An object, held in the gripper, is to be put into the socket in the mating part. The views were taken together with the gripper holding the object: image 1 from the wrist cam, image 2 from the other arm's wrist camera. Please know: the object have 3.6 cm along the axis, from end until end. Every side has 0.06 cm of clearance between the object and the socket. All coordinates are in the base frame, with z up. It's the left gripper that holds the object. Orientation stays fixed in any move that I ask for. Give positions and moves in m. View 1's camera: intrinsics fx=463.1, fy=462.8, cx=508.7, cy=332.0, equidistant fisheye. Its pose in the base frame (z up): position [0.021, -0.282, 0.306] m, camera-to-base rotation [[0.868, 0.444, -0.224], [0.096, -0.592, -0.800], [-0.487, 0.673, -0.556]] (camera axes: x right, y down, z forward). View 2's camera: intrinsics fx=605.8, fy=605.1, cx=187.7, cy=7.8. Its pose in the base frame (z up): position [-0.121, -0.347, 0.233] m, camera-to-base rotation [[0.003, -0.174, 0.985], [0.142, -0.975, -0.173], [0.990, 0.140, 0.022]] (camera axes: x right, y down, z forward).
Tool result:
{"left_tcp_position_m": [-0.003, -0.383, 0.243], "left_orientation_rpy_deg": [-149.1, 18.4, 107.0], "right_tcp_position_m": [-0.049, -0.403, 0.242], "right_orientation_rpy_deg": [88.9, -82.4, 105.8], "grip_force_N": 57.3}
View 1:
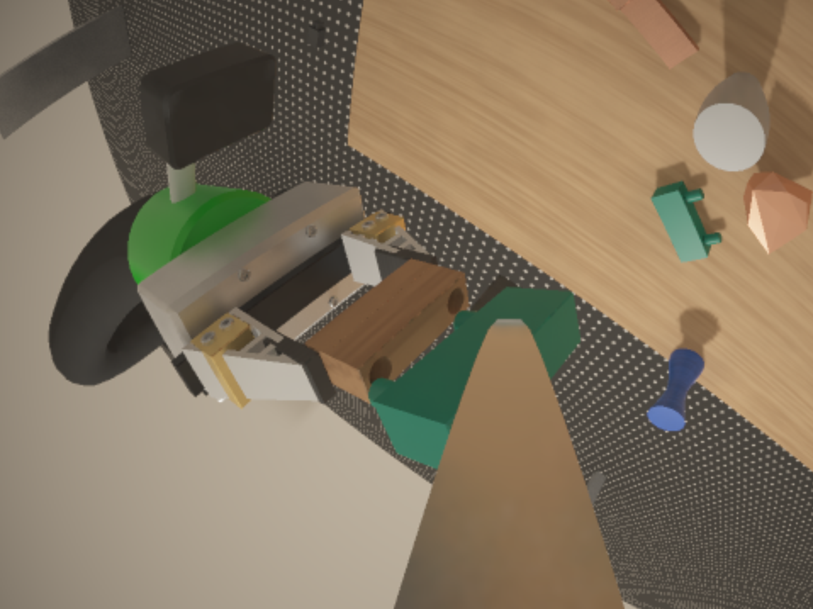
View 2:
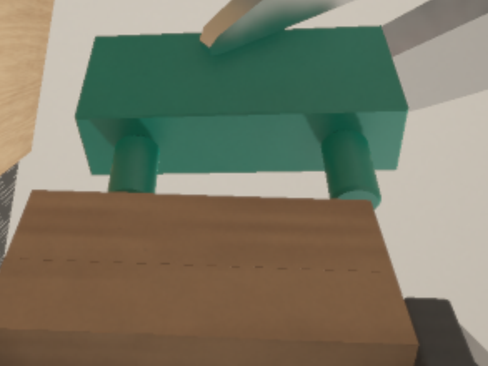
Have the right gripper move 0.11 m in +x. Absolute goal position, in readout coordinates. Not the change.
[0.061, -0.403, 0.242]

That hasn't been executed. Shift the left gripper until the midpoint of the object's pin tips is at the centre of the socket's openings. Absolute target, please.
[-0.009, -0.385, 0.236]
